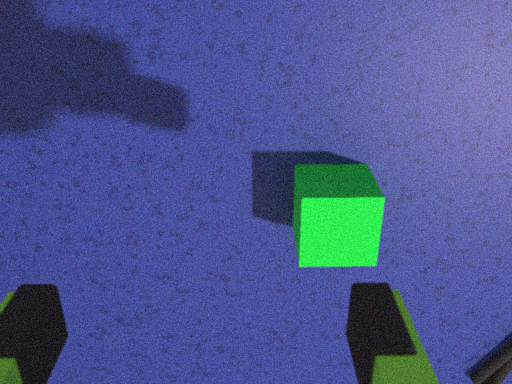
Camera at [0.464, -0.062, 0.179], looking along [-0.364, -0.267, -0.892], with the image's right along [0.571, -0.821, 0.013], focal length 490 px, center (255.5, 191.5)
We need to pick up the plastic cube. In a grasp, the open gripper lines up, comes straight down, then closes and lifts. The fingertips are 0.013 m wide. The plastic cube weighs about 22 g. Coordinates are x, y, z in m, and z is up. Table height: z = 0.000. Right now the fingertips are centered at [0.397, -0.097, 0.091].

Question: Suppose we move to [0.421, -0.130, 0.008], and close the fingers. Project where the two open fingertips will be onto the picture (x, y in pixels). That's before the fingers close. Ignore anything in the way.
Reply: [247, 161] and [417, 161]

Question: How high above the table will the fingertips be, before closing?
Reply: 0.008 m

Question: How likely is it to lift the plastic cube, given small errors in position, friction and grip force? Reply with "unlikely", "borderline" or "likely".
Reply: borderline

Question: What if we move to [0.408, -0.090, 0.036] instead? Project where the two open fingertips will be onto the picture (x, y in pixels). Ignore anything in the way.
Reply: [117, 161] and [321, 160]

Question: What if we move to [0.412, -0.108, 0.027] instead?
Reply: [176, 169] and [367, 169]

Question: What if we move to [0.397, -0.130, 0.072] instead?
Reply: [196, 316] and [425, 315]
